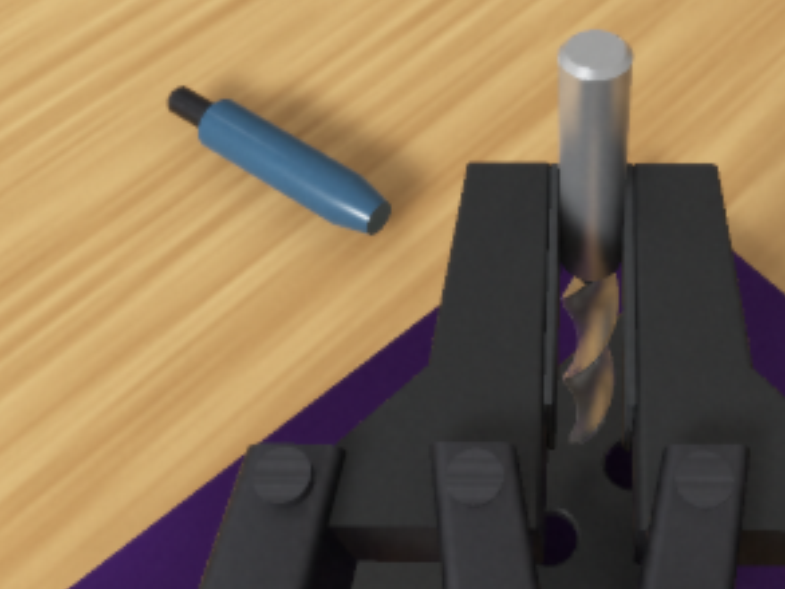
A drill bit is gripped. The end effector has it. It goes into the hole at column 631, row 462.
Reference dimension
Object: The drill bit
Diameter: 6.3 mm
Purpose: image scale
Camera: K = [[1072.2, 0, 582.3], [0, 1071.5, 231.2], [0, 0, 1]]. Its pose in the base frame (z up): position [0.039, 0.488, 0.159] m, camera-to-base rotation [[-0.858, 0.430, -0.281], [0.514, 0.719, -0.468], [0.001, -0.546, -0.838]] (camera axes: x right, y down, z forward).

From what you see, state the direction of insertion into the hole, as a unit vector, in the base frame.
[0.00, 0.00, -1.00]
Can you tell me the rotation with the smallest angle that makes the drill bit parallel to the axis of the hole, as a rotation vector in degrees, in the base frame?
[-6, 4, 0]
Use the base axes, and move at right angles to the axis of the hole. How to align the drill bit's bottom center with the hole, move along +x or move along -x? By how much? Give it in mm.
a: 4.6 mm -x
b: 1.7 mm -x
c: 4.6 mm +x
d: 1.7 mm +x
a
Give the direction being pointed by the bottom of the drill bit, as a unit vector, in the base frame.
[0.07, 0.10, -0.99]
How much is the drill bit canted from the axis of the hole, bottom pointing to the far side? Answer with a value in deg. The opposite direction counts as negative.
-7
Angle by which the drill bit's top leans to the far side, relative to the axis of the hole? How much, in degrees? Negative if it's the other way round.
+7
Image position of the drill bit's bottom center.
(587,427)
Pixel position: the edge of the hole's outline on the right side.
(657,464)
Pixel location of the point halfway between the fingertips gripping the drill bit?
(592,196)
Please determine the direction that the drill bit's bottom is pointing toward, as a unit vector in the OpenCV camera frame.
[-0.01, 0.64, 0.77]
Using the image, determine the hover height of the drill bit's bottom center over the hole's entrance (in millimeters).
9.7 mm
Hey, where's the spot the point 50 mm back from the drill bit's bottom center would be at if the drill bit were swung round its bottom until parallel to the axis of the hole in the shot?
(589,206)
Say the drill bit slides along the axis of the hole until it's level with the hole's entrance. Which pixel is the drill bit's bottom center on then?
(587,455)
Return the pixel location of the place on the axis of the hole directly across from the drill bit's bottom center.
(634,434)
